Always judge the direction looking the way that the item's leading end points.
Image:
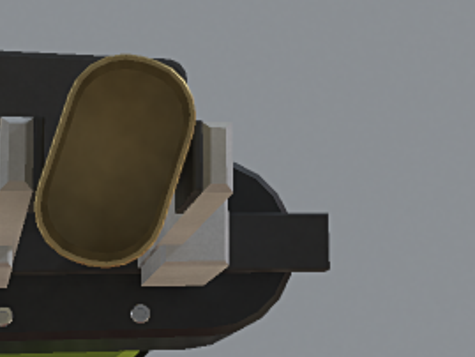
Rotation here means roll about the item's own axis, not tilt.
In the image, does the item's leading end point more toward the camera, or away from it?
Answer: Toward

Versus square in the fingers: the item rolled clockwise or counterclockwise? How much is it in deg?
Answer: 16° counterclockwise
